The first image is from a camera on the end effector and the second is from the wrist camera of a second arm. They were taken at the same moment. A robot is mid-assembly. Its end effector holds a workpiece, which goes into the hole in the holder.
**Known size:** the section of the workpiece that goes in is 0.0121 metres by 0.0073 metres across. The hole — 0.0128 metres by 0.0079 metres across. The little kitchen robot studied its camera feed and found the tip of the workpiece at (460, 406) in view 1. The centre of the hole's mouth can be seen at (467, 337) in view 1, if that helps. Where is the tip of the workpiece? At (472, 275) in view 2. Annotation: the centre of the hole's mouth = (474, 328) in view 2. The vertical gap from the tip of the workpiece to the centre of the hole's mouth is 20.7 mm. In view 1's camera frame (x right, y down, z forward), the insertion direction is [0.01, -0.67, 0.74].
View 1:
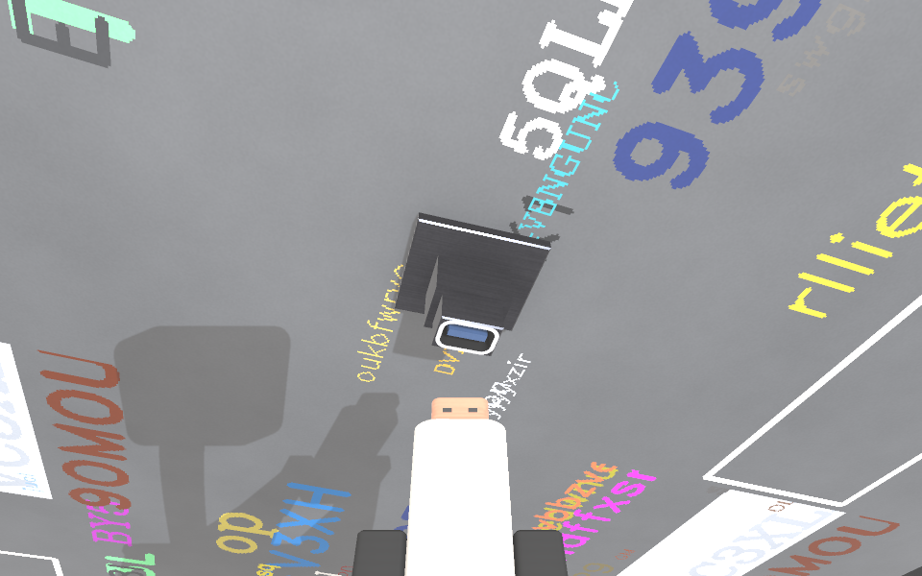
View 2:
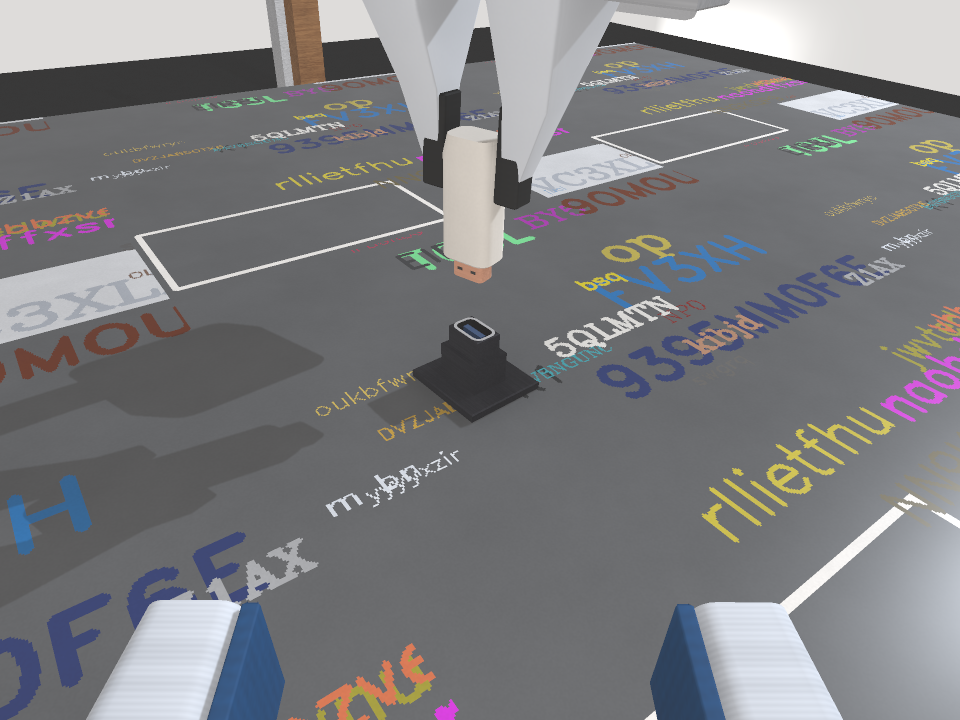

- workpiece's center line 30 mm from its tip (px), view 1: (459, 546)
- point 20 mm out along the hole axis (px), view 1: (467, 405)
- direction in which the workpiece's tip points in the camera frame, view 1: [0.00, -0.68, 0.73]
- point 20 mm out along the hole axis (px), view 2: (475, 278)
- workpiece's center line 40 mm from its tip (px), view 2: (474, 159)
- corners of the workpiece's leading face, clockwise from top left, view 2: (451, 274), (464, 266), (493, 276), (481, 284)
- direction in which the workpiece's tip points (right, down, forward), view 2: [-0.02, 0.81, 0.59]
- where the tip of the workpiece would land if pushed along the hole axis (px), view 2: (471, 327)
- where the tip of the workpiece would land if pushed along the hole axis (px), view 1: (460, 336)
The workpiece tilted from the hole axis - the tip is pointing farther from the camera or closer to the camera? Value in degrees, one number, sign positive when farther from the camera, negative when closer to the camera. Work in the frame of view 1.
-1
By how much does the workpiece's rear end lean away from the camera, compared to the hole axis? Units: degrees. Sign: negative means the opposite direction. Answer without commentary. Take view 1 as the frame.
1
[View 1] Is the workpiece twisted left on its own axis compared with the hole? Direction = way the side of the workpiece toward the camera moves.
yes
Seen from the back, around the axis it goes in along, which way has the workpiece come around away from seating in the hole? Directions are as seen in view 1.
Counterclockwise
